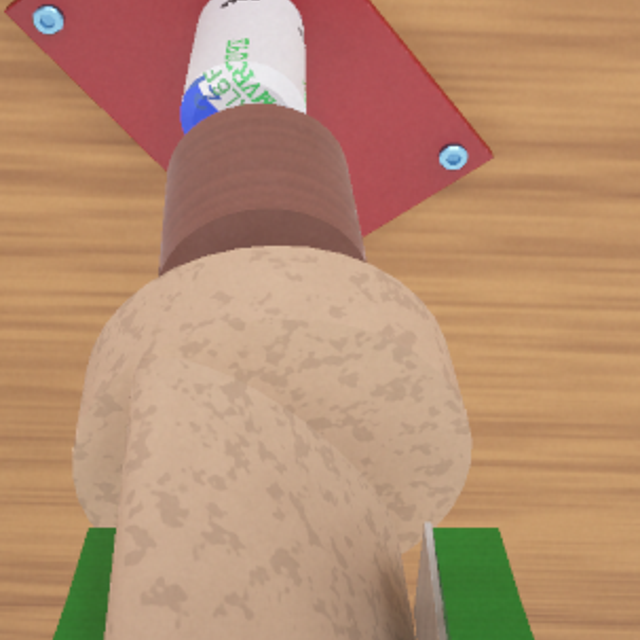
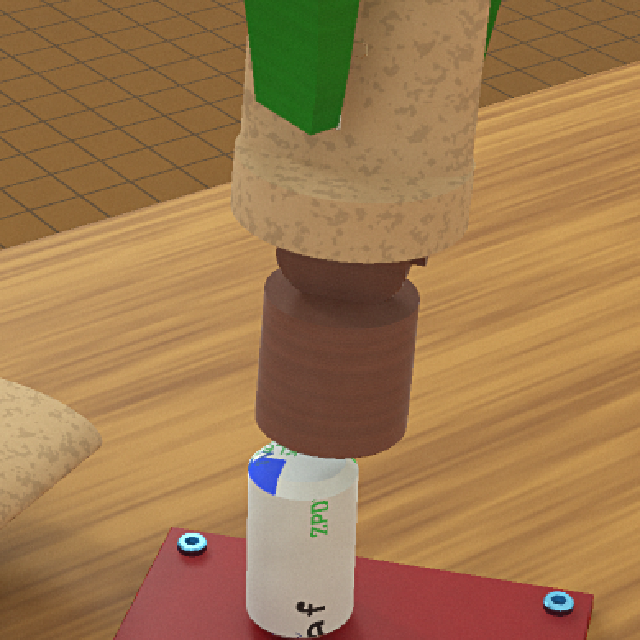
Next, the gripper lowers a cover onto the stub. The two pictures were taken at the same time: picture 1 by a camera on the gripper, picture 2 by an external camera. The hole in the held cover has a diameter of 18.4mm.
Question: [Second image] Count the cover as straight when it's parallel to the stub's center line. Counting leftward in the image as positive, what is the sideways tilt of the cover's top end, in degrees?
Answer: -3°
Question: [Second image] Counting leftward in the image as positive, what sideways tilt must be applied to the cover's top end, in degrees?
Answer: 3°
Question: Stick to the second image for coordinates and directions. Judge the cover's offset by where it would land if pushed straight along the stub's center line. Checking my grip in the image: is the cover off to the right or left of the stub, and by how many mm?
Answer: Right, 4.3 mm
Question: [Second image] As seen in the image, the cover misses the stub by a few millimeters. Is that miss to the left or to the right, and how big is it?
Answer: To the right, 4.3 mm
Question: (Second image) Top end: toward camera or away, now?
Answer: away
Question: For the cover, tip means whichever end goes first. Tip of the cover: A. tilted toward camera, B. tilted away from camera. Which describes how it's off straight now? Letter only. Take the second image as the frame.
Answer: A
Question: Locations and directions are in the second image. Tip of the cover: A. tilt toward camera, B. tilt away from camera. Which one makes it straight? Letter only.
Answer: B
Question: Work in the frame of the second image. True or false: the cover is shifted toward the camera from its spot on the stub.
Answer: True
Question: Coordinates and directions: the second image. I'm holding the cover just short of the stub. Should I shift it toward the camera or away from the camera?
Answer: I should shift it away from the camera.
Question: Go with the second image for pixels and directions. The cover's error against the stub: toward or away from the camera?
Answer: Toward
